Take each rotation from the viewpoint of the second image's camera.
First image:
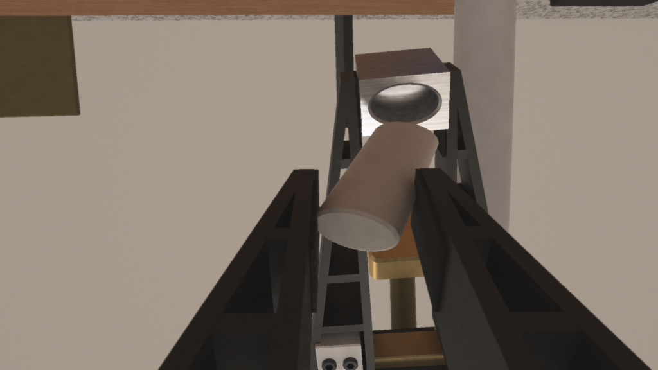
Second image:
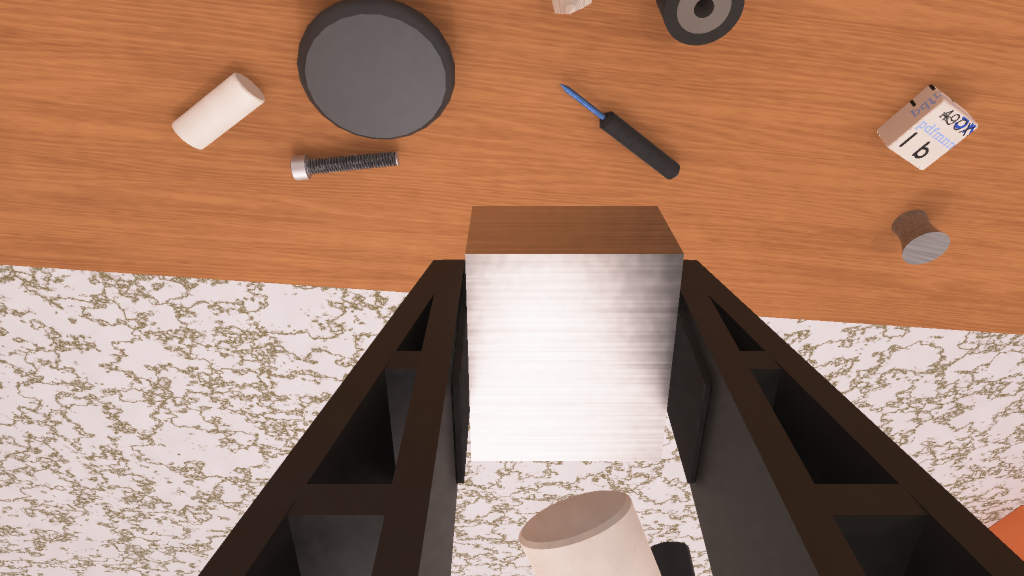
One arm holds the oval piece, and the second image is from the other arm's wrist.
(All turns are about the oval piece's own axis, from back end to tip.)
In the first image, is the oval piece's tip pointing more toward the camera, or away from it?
away
